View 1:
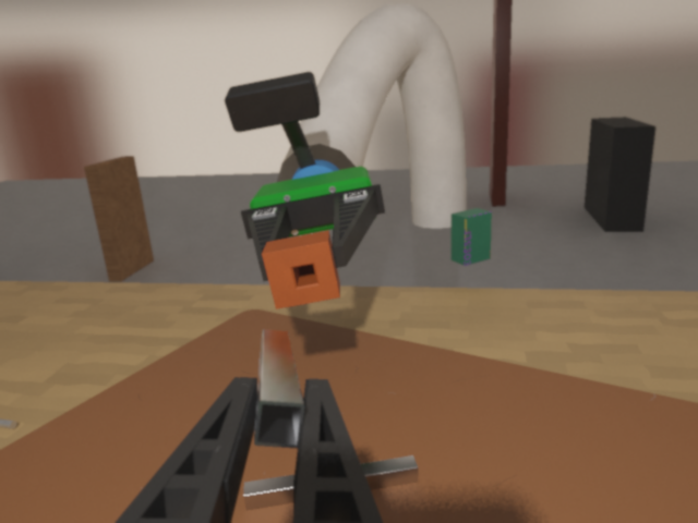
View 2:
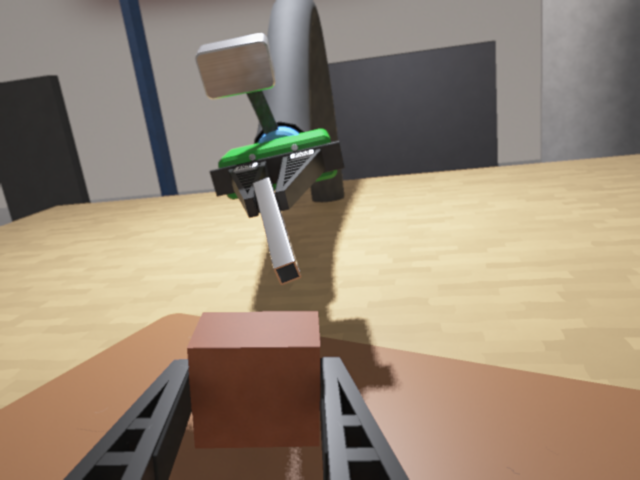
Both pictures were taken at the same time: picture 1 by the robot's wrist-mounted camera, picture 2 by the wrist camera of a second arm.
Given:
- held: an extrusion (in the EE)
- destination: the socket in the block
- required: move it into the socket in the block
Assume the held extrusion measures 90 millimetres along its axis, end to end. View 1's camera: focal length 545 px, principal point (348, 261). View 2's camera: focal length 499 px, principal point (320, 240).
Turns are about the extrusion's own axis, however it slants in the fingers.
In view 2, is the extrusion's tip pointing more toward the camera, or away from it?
toward

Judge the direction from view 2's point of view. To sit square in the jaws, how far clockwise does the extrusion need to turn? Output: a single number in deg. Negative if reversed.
+5

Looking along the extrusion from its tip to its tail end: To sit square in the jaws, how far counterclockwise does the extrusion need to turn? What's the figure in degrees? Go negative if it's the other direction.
-5
